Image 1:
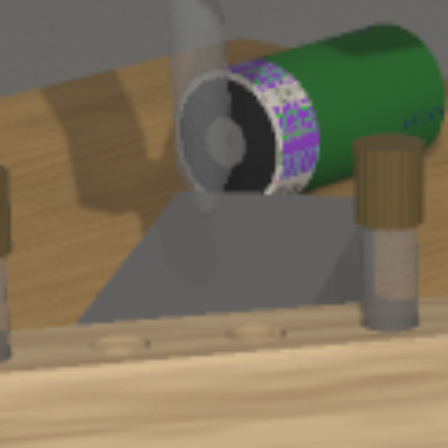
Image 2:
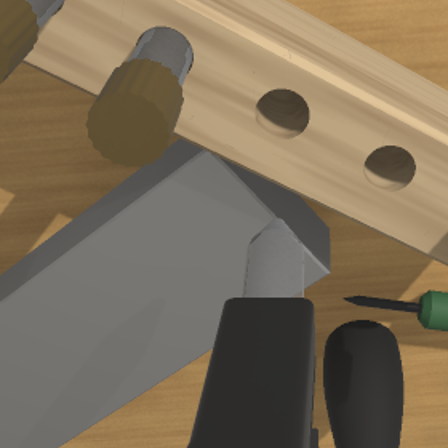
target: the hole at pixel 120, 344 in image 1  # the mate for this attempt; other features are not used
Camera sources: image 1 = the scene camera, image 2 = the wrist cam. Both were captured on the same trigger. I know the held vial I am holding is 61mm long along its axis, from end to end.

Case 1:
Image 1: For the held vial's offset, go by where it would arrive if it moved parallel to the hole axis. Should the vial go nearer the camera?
Yes

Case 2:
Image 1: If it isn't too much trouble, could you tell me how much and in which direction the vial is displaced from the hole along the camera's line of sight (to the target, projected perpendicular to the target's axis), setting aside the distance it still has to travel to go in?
15.0 mm away from the camera

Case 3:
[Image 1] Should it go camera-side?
Yes.

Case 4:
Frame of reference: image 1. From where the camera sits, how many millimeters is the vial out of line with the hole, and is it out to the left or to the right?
16.6 mm, to the right

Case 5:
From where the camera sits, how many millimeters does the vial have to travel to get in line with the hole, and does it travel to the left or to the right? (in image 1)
16.6 mm, to the left

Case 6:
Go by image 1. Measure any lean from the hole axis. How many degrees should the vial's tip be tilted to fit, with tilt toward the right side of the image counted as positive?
-2°

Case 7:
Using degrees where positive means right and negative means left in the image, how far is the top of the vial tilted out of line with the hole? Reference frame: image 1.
-2°

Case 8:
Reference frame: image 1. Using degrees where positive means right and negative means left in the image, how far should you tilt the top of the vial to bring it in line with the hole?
2°

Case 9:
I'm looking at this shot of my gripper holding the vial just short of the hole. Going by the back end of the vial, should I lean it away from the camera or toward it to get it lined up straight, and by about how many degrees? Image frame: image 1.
Toward the camera, 2°

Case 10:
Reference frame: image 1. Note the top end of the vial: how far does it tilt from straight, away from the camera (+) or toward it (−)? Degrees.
2°

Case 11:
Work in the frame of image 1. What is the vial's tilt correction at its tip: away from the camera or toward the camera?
The tip needs 2° away from the camera.
